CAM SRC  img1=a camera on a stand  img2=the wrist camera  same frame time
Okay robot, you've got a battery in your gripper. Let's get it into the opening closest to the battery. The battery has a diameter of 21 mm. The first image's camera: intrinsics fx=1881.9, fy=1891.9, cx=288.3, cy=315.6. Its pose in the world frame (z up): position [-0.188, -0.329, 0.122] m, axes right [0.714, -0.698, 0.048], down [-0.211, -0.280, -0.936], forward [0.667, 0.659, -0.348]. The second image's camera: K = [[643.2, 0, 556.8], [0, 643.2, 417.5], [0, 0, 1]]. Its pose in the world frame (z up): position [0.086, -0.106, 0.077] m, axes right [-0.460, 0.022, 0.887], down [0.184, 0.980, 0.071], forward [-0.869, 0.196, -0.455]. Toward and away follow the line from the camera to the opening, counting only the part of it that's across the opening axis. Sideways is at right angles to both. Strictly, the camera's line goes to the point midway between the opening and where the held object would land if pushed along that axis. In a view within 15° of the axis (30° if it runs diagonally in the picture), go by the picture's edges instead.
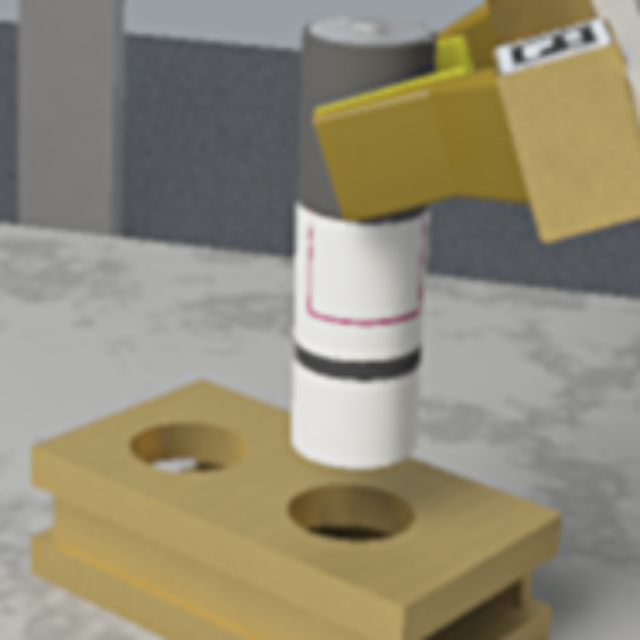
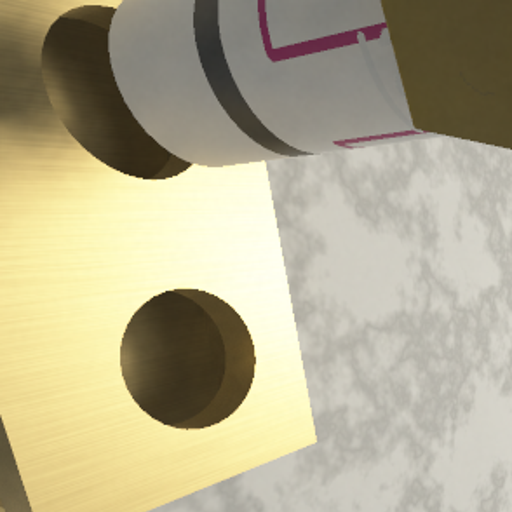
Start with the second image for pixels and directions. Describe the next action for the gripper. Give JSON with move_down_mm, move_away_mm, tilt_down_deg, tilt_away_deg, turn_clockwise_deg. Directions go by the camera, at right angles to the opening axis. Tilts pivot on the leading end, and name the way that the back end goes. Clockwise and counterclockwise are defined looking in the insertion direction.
{"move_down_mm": -0.1, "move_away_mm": 0.0, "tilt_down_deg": -1, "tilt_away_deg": -1, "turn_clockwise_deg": 0}
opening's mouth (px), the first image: [350, 512]
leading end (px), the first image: [354, 441]
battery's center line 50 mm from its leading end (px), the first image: [365, 154]
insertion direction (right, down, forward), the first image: [-0.05, 0.94, 0.35]
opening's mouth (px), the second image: [133, 96]
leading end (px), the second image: [192, 81]
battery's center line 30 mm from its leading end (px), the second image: [370, 41]
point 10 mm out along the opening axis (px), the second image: [177, 84]
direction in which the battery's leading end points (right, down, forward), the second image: [-0.90, -0.08, 0.43]
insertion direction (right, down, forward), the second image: [-0.89, -0.07, 0.46]
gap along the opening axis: 13 mm
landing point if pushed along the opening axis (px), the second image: [133, 97]
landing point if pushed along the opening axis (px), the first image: [350, 512]
